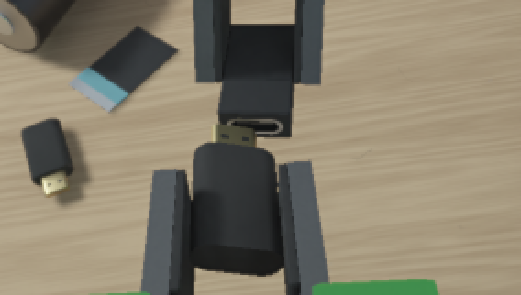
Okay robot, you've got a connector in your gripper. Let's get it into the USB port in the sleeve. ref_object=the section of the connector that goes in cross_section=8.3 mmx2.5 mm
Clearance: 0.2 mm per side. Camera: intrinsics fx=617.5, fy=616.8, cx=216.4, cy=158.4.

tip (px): (233, 130)
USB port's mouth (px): (254, 126)
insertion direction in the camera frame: [0.12, -0.80, 0.59]
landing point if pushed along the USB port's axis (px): (234, 125)
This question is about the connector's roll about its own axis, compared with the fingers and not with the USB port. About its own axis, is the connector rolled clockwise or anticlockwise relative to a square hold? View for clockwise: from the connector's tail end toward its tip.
clockwise
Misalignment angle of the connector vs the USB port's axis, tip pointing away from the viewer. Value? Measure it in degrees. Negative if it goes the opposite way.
9.4
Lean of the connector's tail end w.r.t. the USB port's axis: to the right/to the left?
right
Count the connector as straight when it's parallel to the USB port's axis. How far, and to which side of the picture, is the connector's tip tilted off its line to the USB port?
6.1° to the left
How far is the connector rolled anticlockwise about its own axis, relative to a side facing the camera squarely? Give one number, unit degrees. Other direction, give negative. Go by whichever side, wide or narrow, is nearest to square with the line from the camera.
-12.6
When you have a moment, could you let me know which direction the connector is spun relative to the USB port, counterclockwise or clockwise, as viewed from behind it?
Clockwise
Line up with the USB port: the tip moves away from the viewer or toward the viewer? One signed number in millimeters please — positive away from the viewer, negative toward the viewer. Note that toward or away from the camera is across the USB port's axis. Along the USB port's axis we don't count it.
-0.5
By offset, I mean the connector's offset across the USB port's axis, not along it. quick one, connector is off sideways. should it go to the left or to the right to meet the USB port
to the right
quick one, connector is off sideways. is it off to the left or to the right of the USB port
to the left
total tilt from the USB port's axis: 11.2°
